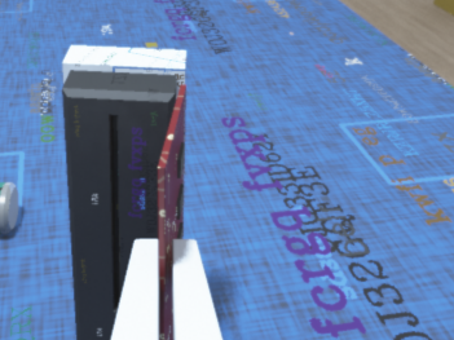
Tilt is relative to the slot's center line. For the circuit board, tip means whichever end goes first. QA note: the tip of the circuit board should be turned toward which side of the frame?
Left

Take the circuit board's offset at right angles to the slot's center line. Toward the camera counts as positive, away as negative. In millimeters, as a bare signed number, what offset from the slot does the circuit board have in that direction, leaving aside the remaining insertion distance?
15.8

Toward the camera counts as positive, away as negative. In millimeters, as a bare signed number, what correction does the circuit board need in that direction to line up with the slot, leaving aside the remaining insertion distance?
-15.8

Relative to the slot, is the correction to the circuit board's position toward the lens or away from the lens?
Away from the lens

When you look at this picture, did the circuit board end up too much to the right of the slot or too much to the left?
right
